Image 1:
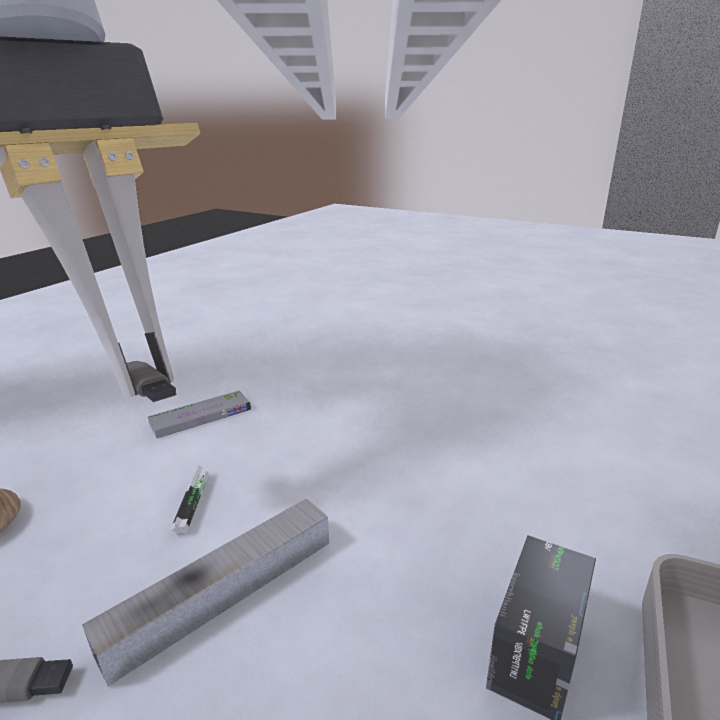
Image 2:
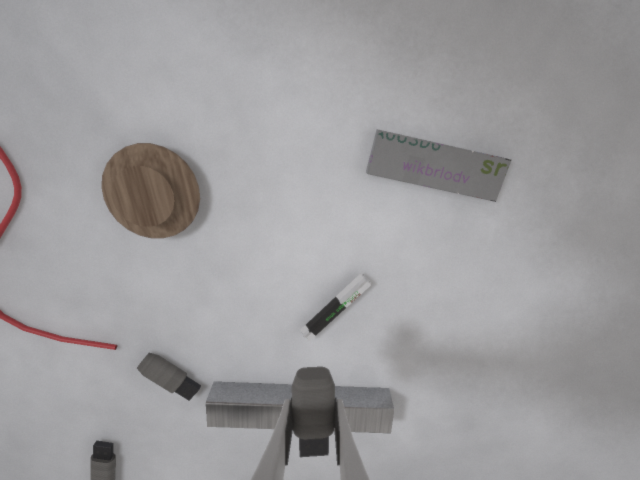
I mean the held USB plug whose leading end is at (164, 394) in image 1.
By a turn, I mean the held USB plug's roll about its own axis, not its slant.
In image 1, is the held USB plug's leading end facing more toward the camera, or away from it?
Toward
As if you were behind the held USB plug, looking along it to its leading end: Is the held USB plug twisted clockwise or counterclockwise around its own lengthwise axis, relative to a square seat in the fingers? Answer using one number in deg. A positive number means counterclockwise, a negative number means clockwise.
4
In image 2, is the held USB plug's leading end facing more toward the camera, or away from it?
Away
